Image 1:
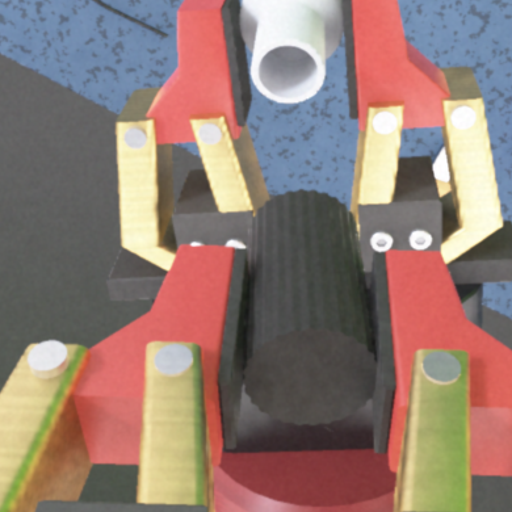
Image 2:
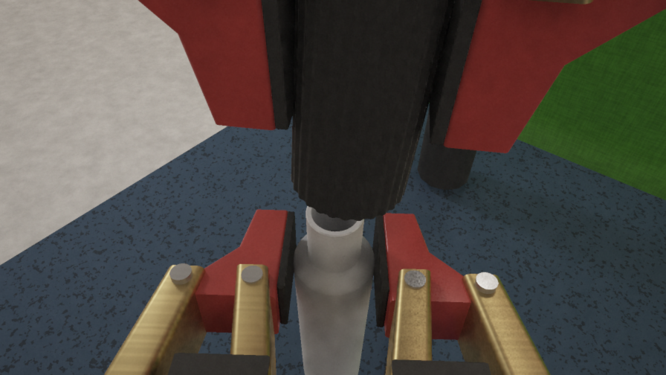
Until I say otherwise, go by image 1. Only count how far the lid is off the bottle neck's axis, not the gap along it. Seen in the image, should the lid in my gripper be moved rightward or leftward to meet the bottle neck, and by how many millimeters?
Leftward, 4.2 mm
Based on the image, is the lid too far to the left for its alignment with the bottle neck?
No
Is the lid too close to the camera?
No.
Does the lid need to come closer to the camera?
Yes.
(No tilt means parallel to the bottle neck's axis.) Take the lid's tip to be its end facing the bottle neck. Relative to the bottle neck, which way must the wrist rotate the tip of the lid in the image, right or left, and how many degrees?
Right, 3 degrees
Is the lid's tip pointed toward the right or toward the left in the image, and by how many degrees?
Toward the left, 3°
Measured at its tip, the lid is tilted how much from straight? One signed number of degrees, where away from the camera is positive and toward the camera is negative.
+5°
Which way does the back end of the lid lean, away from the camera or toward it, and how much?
Toward the camera, 5 degrees.
